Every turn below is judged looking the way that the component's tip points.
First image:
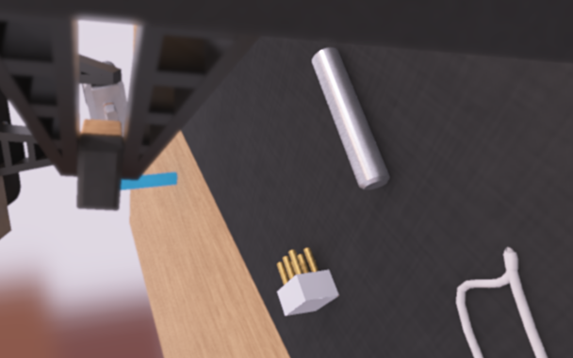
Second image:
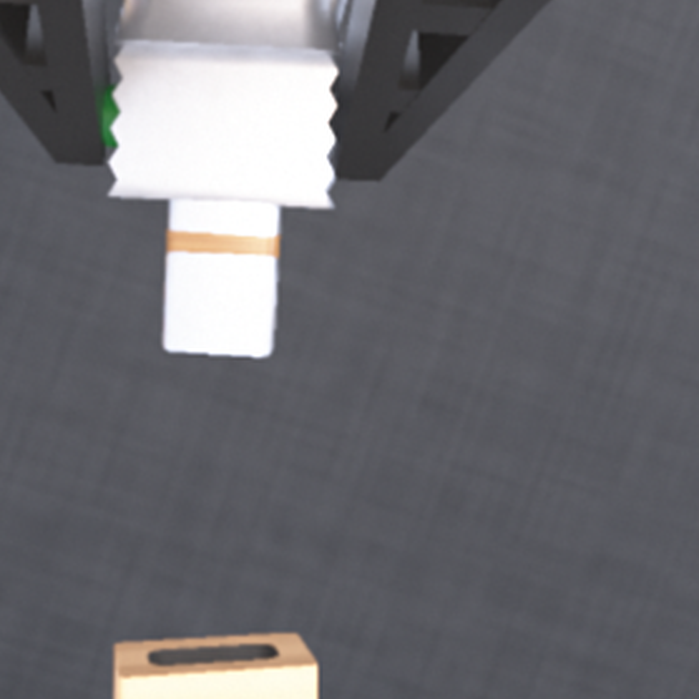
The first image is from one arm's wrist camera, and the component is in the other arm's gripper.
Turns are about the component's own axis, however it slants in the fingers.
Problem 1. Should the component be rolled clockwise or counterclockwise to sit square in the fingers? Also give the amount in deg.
counterclockwise, 7.8°
